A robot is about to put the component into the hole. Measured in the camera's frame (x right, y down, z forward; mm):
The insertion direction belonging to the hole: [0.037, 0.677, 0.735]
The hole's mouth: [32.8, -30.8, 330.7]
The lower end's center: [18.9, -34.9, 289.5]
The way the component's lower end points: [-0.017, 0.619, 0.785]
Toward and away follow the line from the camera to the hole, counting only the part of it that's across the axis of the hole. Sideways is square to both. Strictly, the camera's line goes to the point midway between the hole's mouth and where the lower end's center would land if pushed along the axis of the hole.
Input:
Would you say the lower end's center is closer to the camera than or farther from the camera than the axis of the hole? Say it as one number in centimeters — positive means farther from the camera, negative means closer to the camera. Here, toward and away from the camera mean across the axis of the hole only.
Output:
-2.6
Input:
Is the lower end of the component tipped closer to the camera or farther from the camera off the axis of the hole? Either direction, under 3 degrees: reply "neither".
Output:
farther
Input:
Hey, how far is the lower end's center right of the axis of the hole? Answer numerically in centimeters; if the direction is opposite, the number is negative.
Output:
-1.1
